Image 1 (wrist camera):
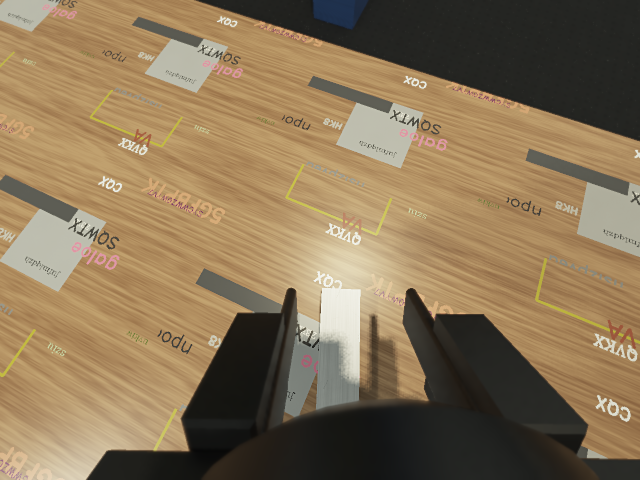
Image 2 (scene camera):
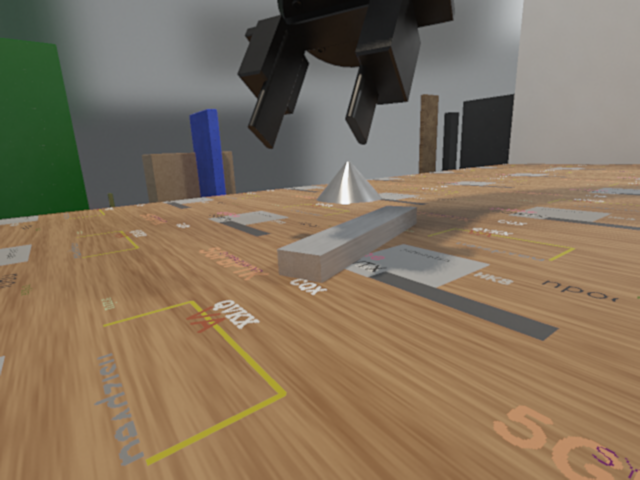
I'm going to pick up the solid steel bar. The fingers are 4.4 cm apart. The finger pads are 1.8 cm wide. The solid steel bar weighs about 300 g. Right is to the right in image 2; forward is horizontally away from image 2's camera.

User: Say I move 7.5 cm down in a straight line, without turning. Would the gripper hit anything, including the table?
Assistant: Yes
